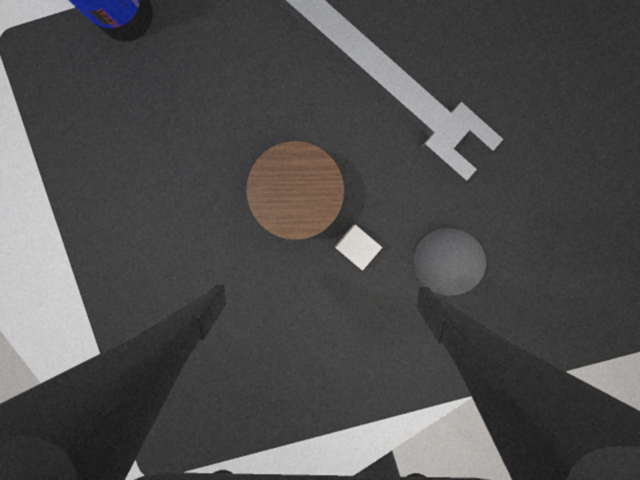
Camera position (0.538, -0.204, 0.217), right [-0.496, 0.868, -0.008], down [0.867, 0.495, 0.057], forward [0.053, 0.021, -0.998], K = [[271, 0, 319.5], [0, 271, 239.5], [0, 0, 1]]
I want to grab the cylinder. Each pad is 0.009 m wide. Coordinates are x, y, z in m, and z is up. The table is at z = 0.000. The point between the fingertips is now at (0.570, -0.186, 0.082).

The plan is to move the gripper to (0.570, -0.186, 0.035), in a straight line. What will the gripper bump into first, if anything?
Nothing

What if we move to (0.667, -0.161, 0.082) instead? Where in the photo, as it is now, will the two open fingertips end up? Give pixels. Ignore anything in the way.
(180, 476) and (363, 479)

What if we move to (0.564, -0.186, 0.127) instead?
(187, 313) and (472, 317)

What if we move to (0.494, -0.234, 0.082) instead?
(212, 113) and (411, 114)

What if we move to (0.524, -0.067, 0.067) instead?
(458, 322) and (631, 324)

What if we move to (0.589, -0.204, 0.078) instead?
(181, 307) and (366, 310)

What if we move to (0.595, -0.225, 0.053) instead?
(168, 286) and (325, 288)

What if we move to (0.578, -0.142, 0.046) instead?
(298, 325) and (449, 327)
